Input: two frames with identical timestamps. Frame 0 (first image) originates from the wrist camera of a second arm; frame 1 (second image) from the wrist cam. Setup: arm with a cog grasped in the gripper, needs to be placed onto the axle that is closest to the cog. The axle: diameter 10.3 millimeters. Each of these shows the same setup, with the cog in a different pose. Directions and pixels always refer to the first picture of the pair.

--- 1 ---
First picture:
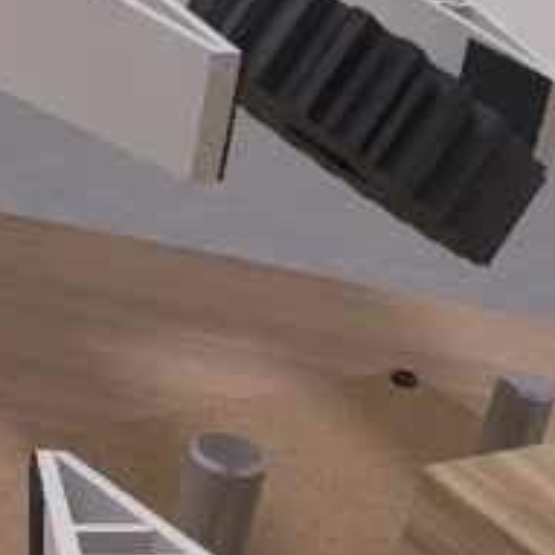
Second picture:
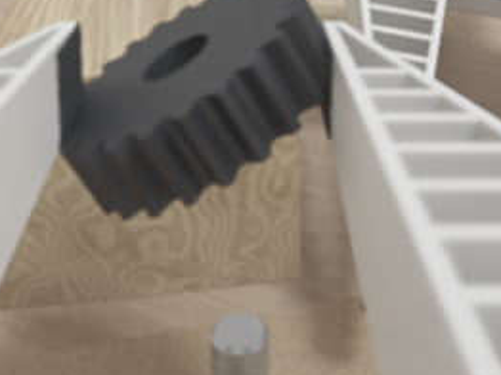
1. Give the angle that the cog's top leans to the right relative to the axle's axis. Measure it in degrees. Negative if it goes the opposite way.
23
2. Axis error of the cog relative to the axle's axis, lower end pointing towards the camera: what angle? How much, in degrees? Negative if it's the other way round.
18
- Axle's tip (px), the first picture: [230, 449]
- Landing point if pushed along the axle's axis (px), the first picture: [257, 454]
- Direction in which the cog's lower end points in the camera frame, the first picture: [-0.56, 0.81, 0.18]
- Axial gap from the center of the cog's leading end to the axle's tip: 40 mm

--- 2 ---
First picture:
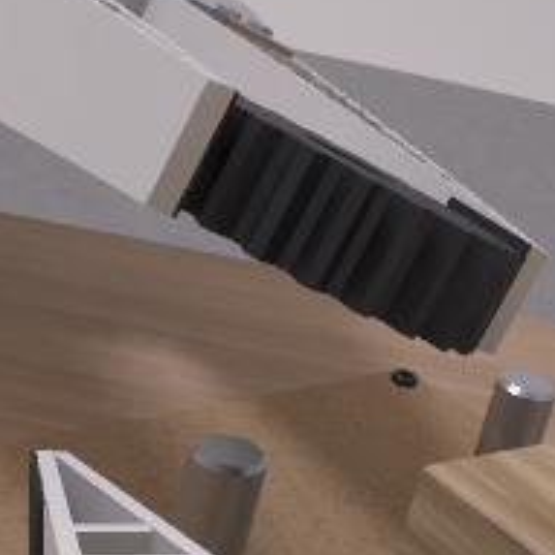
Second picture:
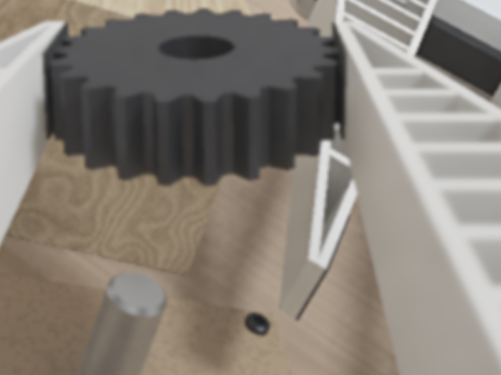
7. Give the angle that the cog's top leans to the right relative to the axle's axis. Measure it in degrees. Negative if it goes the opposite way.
16
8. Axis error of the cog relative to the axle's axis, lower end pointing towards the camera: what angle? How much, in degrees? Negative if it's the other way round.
11
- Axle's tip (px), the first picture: [230, 449]
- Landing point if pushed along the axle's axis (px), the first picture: [249, 472]
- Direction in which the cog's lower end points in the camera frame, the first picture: [-0.42, 0.86, 0.28]
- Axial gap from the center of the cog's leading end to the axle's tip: 29 mm
